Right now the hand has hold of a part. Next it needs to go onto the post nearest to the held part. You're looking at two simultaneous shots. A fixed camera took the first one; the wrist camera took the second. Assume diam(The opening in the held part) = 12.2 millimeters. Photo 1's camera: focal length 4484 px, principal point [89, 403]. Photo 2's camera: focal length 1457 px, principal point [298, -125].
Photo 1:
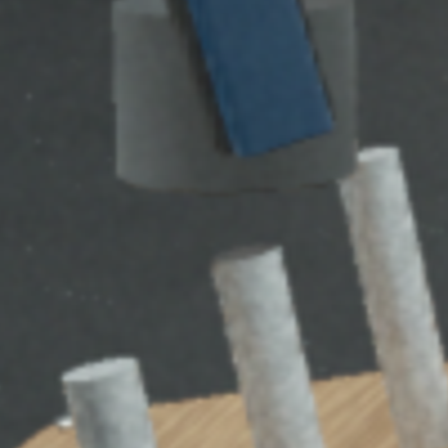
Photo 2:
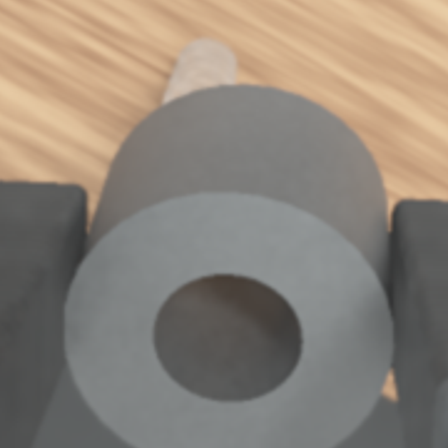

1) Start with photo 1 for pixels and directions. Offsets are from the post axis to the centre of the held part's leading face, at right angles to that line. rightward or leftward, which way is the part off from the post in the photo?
rightward
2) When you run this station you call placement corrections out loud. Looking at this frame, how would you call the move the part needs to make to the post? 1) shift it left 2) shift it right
1
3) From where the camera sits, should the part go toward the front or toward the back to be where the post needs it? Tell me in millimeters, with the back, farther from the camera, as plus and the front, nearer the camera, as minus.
-6.6 mm
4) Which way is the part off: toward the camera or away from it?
Away from the camera, 6.6 mm.
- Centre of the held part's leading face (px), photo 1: [237, 174]
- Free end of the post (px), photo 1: [244, 253]
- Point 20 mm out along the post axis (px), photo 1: [204, 78]
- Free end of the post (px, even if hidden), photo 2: [184, 162]
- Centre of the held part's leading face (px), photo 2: [245, 212]
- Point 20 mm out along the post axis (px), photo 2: [166, 236]
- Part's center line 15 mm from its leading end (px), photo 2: [232, 306]
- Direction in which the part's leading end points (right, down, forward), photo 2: [0.04, -0.31, 0.95]
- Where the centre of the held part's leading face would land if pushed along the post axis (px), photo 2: [247, 184]
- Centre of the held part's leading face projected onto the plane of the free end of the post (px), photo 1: [252, 240]
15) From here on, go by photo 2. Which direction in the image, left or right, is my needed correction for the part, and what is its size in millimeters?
Left, 6.6 mm
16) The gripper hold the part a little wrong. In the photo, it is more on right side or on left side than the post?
Right side
